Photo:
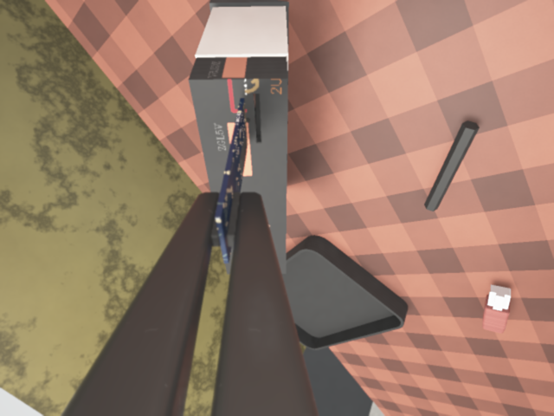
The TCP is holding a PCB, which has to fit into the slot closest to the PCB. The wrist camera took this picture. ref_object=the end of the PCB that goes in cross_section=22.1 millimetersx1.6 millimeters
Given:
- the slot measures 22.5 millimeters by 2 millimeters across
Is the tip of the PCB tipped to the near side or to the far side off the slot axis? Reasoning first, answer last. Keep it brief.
If it were straight, the PCB would be seen about 33° from end-on
It's seen about 35° from end-on
Its back end leans 35 - 33 = 2° to the far side, so its tip points to the near side
Answer: near side
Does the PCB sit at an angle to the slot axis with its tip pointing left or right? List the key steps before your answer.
Tip at [244, 122]
50 mm back along its center line: [227, 216]
If it were straight, that would be at [234, 213]
The difference has a component of 6.8 px left
At about 3.29 px/mm, that's 6.8 / 3.29 = 2.1 mm
Its back end leans asin(2.1 / 50) = 2° that way, so its tip points right
Answer: right
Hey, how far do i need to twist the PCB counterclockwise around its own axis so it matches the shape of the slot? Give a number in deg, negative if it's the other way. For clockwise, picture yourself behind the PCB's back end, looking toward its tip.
1
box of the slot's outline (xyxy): [253, 94, 261, 142]
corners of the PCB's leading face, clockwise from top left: [240, 97], [244, 97], [247, 144], [244, 144]
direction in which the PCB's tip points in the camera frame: [0.04, -0.74, 0.67]
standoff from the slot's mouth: 1.7 mm
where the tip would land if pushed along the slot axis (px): [244, 120]
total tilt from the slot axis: 3°
